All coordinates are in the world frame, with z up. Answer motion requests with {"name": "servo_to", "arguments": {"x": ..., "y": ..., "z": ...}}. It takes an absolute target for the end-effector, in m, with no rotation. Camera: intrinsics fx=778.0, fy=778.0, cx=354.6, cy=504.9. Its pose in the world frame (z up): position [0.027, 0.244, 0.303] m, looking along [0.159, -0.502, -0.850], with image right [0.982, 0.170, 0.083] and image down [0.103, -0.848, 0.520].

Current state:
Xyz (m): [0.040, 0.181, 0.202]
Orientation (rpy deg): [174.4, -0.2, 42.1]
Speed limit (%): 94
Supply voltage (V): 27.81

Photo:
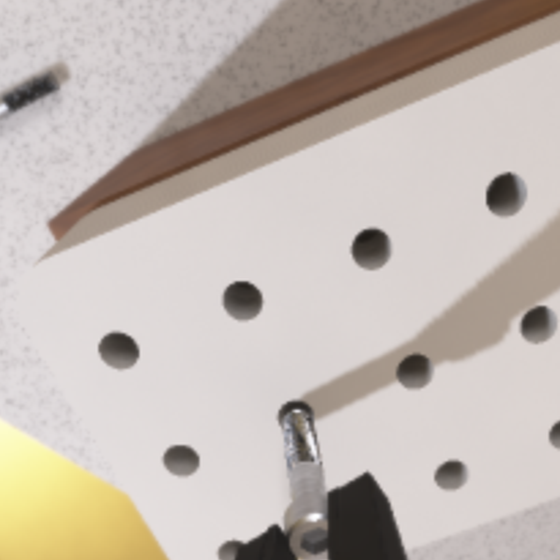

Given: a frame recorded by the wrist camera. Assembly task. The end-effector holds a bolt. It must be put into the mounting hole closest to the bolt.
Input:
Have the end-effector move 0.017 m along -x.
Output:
{"name": "servo_to", "arguments": {"x": 0.023, "y": 0.181, "z": 0.202}}

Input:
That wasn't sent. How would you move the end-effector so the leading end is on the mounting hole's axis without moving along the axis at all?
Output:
{"name": "servo_to", "arguments": {"x": 0.040, "y": 0.181, "z": 0.202}}
